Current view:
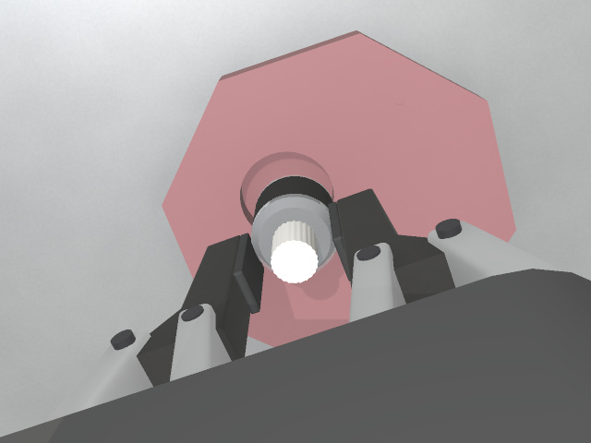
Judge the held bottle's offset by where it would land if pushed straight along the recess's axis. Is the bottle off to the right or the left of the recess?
It's off to the right.
